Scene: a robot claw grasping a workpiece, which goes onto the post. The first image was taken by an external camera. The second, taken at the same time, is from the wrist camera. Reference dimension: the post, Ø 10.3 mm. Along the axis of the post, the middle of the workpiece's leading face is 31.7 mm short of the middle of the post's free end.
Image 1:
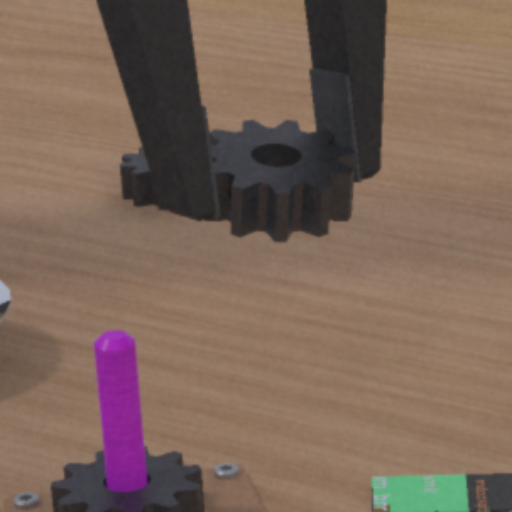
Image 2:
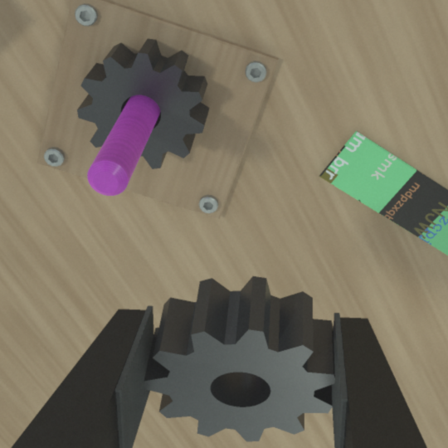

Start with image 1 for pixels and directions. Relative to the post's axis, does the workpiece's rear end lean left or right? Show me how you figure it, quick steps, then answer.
Leading end at [273, 202]
10 mm back along its center line: [275, 166]
If it were straight, that would be at [271, 163]
The difference has a component of 3.4 px right
At about 4.16 px/mm, that's 3.4 / 4.16 = 0.8 mm
Its rear end leans asin(0.8 / 10) = 5° that way, so its leading end points left
Answer: Right
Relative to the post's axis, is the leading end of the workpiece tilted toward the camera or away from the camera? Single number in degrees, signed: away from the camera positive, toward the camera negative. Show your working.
If it were straight, the workpiece would be seen about 70° from end-on
It's seen about 62° from end-on
Its rear end leans 70 - 62 = 8° toward the camera, so its leading end points away from the camera
Answer: 8
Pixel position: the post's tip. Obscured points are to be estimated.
[113, 335]
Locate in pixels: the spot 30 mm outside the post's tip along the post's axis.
[103, 221]
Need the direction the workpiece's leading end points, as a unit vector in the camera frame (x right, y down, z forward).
[-0.06, 0.83, 0.56]
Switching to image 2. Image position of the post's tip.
[105, 182]
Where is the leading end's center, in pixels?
[245, 336]
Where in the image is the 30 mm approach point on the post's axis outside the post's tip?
[67, 256]
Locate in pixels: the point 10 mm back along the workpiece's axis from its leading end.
[241, 377]
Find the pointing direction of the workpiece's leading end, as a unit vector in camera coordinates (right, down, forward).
[0.03, -0.59, 0.81]
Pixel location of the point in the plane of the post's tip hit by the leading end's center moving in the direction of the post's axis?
[254, 248]
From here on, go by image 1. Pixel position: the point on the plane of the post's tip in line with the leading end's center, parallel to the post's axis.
[280, 322]
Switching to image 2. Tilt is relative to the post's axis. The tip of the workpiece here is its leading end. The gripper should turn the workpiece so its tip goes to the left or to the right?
So the tip goes to the right.
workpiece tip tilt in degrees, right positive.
-3
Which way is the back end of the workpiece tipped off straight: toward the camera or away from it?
The back end is tipped away from the camera.
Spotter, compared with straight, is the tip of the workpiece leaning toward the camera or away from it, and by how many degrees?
Toward the camera, 9°
